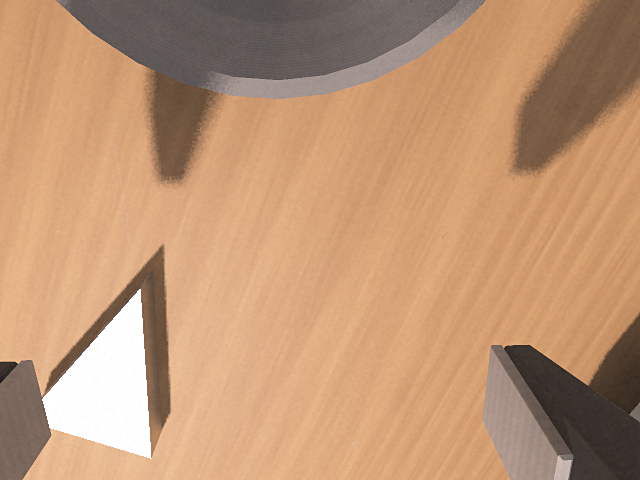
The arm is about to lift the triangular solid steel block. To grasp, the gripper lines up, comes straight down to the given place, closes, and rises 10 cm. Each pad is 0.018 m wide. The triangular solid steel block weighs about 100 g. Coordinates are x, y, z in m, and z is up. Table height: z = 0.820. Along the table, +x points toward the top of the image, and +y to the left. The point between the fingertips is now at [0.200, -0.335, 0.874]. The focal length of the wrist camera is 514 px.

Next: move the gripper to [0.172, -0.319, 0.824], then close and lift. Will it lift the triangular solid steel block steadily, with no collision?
No.

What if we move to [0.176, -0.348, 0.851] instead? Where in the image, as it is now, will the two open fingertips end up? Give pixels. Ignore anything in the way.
[155, 417] and [495, 406]
